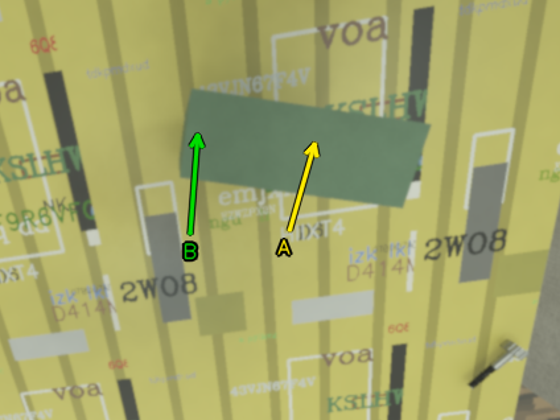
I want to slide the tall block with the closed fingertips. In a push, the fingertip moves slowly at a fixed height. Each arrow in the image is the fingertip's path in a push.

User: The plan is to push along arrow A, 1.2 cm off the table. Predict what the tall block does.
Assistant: It slides, and turns counterclockwise by about 20° (seen from above).

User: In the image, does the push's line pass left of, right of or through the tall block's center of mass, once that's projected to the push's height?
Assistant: Right of it

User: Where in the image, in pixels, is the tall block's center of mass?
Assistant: (264, 149)

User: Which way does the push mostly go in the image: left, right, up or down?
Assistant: up

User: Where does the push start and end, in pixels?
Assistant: From (289, 229) to (314, 144)
